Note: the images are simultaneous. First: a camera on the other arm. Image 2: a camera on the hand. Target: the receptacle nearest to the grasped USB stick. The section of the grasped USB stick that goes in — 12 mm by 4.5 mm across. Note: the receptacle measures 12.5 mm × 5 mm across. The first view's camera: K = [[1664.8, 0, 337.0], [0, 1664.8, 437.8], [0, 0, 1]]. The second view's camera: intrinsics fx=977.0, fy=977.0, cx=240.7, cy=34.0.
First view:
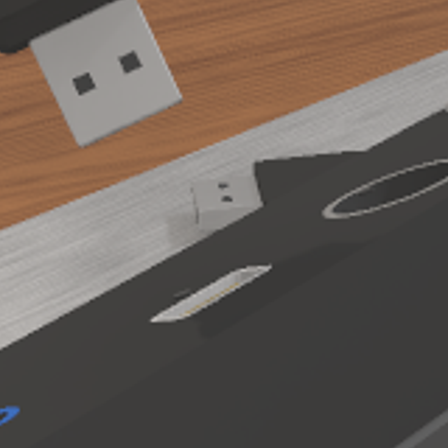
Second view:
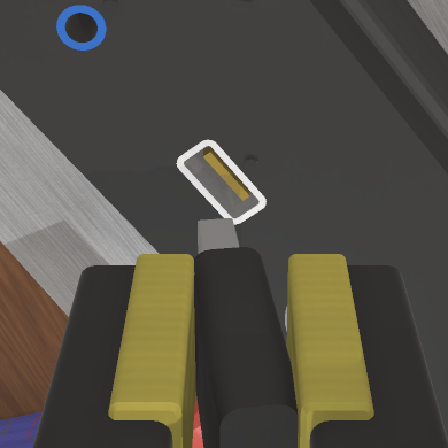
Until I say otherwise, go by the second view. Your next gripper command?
Swing the grasped USB stick's rear end 7° left and 4° away from the camera, pivoting on its tip. Twist it 37° counterclockwise, as seen from its rear end. Move the grasped USB stick 0.5 mm right and 1.2 mm away from the camera. Then push it straight in.
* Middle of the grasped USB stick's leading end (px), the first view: (132, 124)
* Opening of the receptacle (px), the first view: (212, 293)
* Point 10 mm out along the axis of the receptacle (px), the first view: (178, 208)
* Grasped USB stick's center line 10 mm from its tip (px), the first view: (90, 36)
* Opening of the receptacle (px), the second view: (221, 182)
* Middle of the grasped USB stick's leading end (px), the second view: (215, 259)
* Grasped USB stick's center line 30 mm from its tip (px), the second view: (248, 424)
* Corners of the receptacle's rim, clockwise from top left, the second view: (181, 162), (208, 144), (260, 202), (234, 219)
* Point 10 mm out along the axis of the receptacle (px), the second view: (220, 221)
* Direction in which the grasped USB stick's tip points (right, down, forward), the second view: [-0.13, -0.33, 0.93]
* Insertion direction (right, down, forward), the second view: [0.00, -0.40, 0.92]
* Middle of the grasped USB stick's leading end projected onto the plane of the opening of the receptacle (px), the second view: (218, 175)
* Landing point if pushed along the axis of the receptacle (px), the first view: (201, 298)
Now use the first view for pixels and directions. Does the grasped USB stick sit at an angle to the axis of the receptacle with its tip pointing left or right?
Right
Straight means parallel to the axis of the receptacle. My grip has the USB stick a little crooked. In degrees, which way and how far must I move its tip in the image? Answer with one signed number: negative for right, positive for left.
4°
